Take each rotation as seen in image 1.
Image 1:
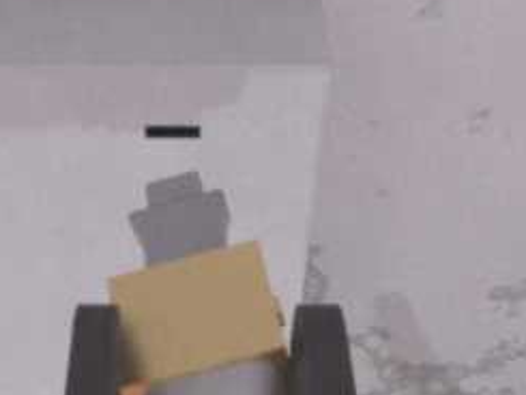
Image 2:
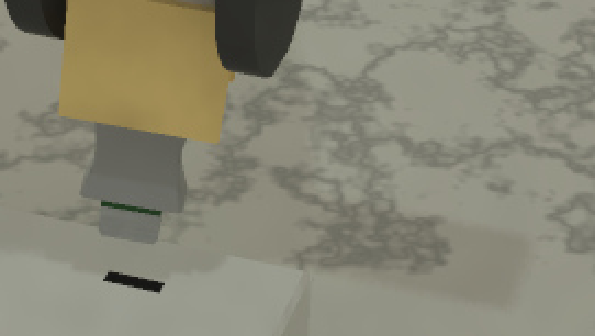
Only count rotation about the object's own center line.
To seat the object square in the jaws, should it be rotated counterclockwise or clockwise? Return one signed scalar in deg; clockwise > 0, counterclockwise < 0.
13
